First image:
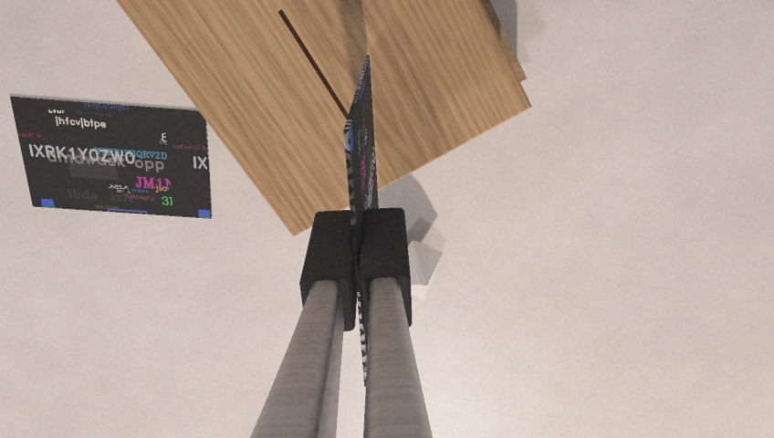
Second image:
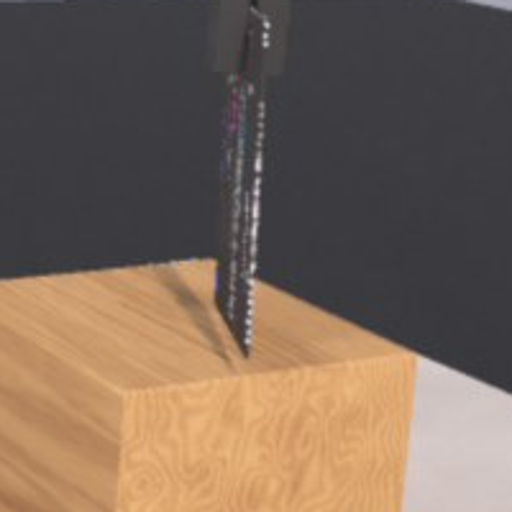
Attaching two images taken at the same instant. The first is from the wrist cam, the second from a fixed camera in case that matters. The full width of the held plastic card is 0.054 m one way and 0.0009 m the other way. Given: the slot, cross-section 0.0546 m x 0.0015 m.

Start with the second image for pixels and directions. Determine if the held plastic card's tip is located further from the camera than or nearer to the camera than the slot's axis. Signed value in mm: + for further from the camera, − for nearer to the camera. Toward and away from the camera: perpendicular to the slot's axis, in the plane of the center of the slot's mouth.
-14

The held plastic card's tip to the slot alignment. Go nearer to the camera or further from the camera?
further

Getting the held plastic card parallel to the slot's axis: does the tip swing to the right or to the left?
left

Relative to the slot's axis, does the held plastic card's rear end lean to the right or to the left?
left

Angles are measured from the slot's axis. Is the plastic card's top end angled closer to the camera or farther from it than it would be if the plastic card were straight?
It's angled farther from the camera.

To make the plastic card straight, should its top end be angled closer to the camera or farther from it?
It should be angled closer to the camera.

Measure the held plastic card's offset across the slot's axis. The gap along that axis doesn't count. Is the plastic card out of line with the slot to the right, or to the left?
right

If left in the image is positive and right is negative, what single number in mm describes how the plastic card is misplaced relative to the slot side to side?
-16 mm

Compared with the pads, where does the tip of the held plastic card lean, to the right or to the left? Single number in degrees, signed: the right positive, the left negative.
1

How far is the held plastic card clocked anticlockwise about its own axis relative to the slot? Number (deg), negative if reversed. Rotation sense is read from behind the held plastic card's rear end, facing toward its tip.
-28
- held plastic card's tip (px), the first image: [373, 141]
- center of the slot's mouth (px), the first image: [329, 88]
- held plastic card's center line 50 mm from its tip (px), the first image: [366, 199]
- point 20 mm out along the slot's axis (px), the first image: [323, 105]
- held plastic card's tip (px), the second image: [230, 330]
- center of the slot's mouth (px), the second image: [171, 329]
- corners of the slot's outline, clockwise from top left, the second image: [115, 301], [120, 300], [231, 359], [227, 360]
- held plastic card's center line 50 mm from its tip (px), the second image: [240, 143]
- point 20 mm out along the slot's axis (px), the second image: [177, 258]
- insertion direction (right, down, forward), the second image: [-0.06, 0.98, 0.17]
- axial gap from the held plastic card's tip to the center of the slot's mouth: 6 mm
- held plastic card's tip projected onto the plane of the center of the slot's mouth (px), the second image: [228, 351]
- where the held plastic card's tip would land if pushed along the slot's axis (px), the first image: [373, 135]
